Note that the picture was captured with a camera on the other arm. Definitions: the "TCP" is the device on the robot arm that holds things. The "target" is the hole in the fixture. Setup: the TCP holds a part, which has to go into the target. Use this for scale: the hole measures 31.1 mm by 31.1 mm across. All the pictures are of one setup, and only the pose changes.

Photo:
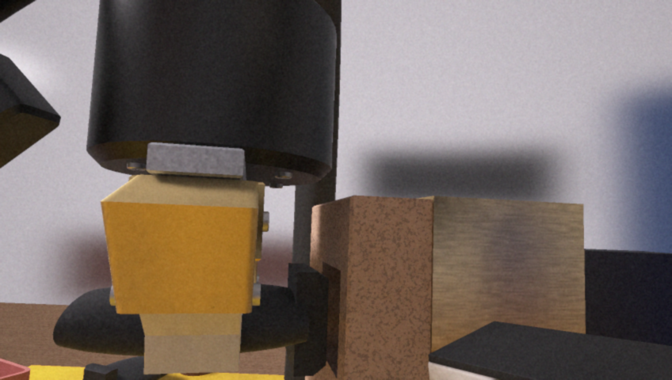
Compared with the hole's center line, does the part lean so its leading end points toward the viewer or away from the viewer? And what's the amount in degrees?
0°

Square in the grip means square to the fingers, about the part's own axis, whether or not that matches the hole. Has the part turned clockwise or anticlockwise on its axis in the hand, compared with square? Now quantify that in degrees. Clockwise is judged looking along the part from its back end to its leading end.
0°
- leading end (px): (320, 312)
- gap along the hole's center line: 2.8 mm

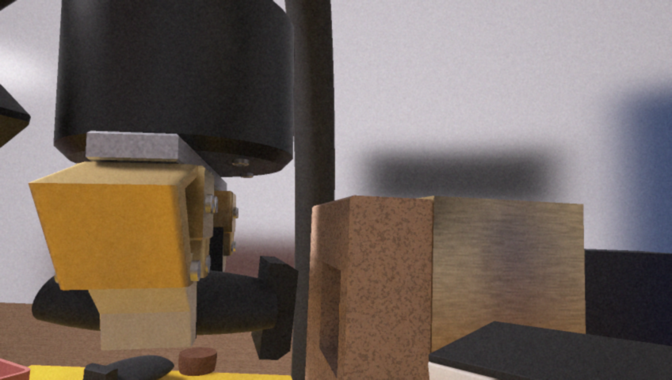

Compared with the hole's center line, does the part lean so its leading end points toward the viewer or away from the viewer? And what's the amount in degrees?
away, 5°

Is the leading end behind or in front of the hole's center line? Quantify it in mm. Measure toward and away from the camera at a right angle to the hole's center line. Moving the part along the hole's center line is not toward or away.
behind, 10.8 mm

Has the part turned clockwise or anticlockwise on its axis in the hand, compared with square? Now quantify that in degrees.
0°
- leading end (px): (287, 303)
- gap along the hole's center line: 12.6 mm

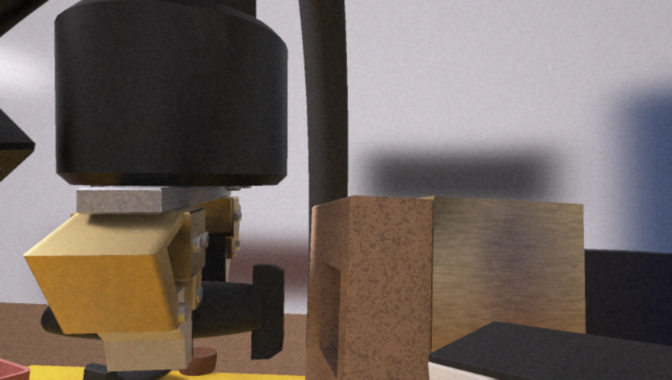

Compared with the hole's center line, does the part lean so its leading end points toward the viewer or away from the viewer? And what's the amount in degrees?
toward, 6°

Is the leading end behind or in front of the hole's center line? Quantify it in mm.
behind, 15.7 mm

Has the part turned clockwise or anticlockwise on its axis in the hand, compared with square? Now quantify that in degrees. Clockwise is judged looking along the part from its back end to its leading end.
anticlockwise, 11°
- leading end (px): (283, 305)
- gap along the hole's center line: 13.6 mm

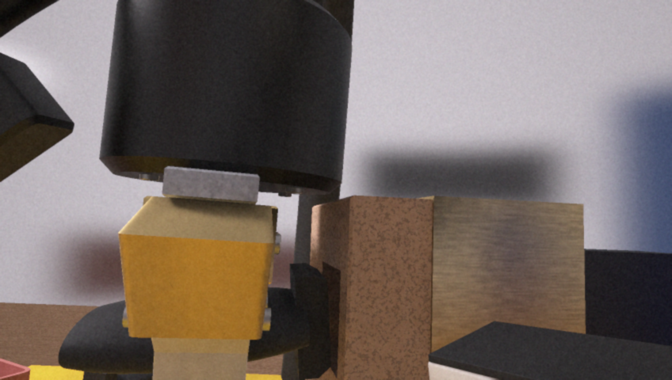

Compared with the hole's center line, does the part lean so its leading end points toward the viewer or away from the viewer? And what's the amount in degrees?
toward, 3°

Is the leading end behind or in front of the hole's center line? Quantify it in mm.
0.0 mm

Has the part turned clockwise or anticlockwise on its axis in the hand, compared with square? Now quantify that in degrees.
0°
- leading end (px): (323, 313)
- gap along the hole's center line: 1.8 mm

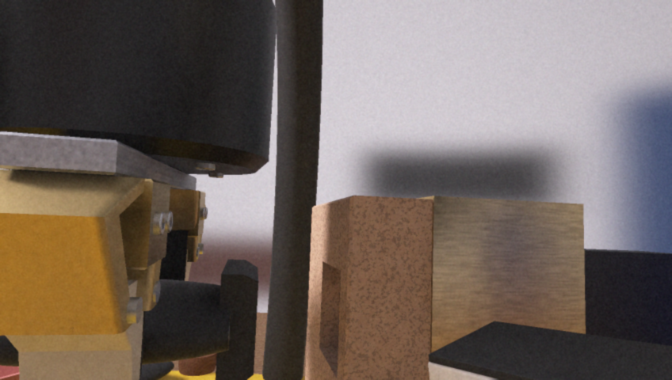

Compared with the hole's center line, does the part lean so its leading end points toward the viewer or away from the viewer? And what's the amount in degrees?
0°

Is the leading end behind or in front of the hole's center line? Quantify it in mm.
in front, 7.1 mm

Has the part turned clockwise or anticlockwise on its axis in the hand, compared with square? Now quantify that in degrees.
0°
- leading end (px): (255, 315)
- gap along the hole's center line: 23.9 mm

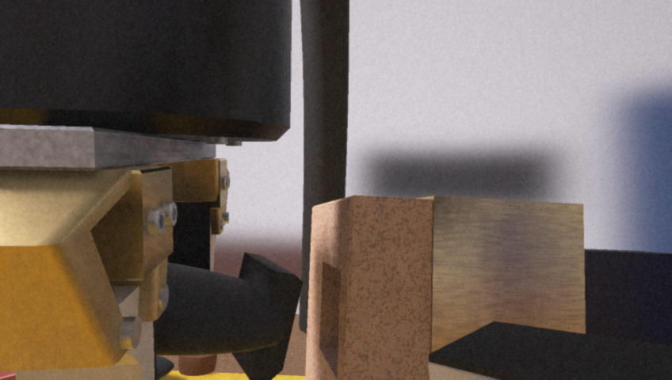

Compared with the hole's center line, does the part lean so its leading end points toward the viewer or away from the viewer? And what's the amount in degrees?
away, 20°

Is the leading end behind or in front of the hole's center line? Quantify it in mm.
in front, 4.8 mm

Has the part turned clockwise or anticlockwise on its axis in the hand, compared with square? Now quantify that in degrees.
anticlockwise, 8°
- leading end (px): (277, 312)
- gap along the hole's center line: 17.4 mm

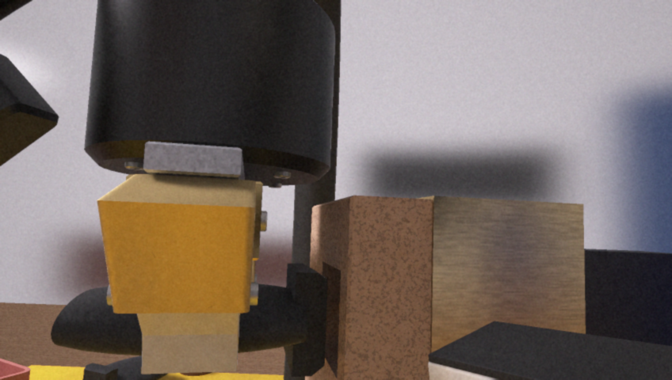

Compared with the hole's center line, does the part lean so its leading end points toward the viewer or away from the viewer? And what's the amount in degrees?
0°

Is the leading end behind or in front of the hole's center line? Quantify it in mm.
0.0 mm

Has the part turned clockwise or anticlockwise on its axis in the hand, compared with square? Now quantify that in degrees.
0°
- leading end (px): (319, 313)
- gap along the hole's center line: 3.2 mm
